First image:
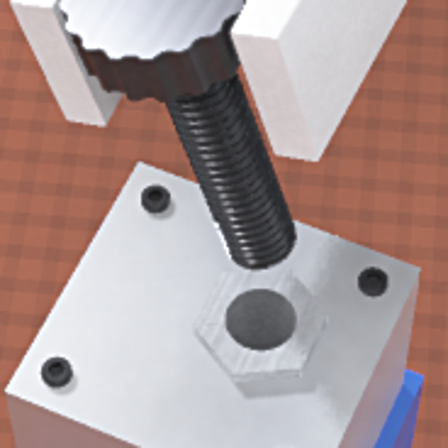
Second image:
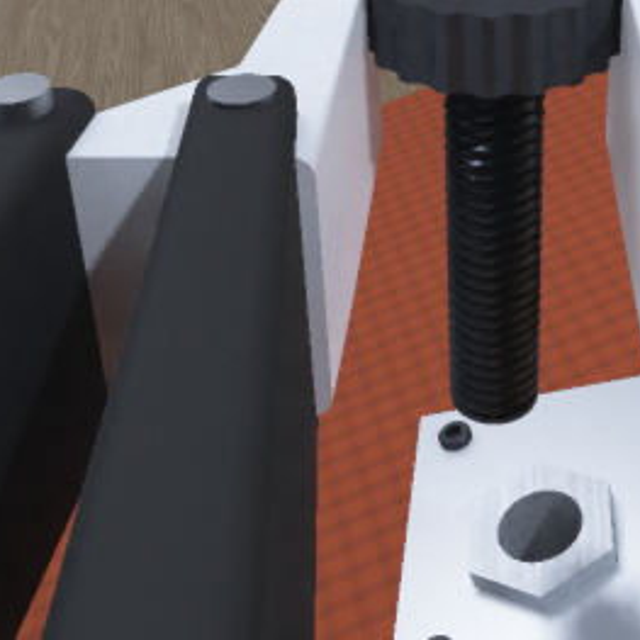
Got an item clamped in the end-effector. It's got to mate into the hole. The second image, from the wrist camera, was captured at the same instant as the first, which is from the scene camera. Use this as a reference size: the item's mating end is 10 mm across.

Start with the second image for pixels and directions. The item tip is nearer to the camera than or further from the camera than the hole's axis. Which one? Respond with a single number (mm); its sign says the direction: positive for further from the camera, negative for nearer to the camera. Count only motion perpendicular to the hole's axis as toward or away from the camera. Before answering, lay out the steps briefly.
The second image: bottom at (494, 395), hole at (539, 525)
The first image: bottom at (262, 242), hole at (260, 319)
Let g be the gap along the axis, d the offset away from the second image's camera, and s the offset to the right in the second image
s ≈ 0.1 mm
In the second image it looks 14.1 mm out along the axis: 0.69 g + 0.72 d = 14.1
In the first image it looks 10.4 mm out along the axis: 0.51 g - 0.85 d + 0.11 s = 10.4
Solving: g = 20.4 mm, d = 0.0 mm
So: 0.0
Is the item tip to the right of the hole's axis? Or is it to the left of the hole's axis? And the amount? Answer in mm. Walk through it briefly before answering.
Bottom at (494, 395), hole at (539, 525)
Gap along the axis ≈ 20.4 mm
Pushed straight in, it lands at (540, 524)
Its miss has a component of 0.4 px to the right
Scale that way ≈ 8.54 px/mm
Offset = 0.4 / 8.54 = 0.0 mm
So: 0.0 mm
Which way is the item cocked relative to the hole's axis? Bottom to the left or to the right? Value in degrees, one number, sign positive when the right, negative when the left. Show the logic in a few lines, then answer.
Bottom at (494, 395)
30 mm back along its center line: (494, 159)
If it were straight, that would be at (414, 171)
The difference has a component of 78.8 px to the right
At about 10.06 px/mm, that's 78.8 / 10.06 = 7.8 mm
Its top leans asin(7.8 / 30) = 15° that way, so its bottom points to the left
So: -15
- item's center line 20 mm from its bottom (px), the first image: (225, 148)
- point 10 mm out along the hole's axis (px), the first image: (261, 282)
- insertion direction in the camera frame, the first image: [-0.01, 0.55, 0.84]
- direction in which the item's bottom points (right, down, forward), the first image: [0.24, 0.60, 0.76]
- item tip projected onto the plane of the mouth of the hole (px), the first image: (260, 319)
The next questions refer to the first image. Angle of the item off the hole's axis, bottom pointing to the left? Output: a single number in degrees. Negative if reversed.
-15
